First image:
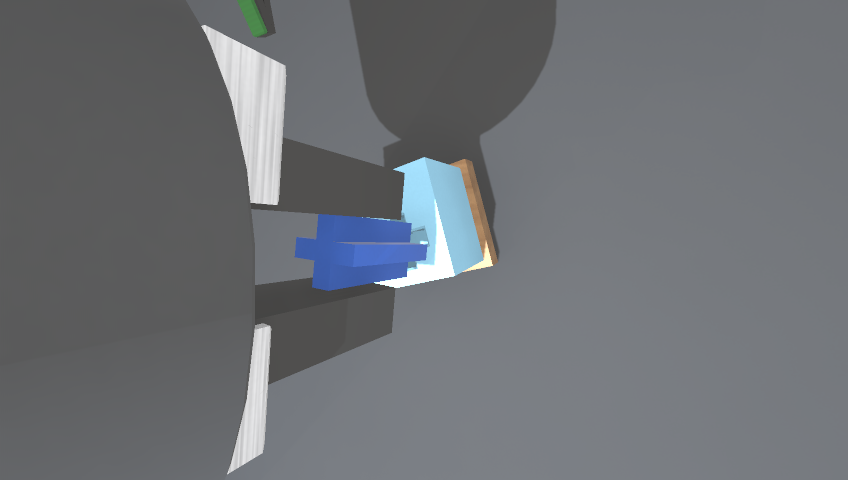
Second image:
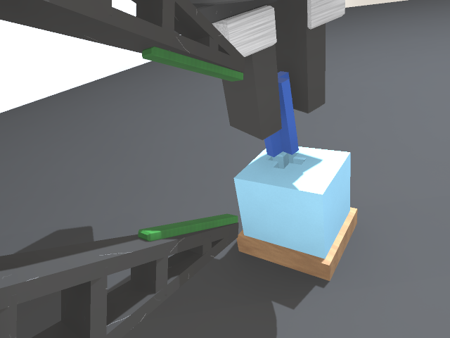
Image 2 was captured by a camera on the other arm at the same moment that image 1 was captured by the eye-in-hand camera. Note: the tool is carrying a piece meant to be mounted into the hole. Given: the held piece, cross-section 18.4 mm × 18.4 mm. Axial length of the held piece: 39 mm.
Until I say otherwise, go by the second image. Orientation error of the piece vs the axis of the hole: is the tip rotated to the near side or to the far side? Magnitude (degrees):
Far side, 5°
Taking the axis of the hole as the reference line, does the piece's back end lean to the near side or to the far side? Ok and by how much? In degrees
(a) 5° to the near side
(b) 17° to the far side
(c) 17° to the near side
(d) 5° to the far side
a
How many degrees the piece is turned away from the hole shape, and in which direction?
19° clockwise
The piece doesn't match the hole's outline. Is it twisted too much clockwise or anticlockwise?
clockwise
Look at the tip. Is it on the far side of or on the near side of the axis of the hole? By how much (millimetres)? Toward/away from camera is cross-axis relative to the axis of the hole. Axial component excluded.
Far side, 3.3 mm
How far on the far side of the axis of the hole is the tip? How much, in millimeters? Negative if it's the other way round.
3.3
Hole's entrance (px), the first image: (402, 242)
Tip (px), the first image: (402, 249)
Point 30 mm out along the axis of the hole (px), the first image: (350, 253)
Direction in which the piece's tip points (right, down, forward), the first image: [0.44, 0.01, 0.90]
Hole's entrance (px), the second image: (285, 158)
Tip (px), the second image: (282, 147)
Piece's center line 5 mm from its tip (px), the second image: (281, 139)
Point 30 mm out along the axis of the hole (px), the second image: (280, 105)
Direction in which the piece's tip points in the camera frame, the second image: [0.23, 0.82, 0.52]
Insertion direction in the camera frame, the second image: [0.17, 0.87, 0.46]
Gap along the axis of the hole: 5.0 mm
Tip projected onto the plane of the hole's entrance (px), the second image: (283, 156)
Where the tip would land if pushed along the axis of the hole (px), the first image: (409, 247)
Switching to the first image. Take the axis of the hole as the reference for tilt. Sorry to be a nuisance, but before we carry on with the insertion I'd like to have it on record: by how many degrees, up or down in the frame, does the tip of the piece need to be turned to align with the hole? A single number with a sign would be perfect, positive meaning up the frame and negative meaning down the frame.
+6°
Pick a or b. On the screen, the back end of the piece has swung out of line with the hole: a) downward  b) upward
b
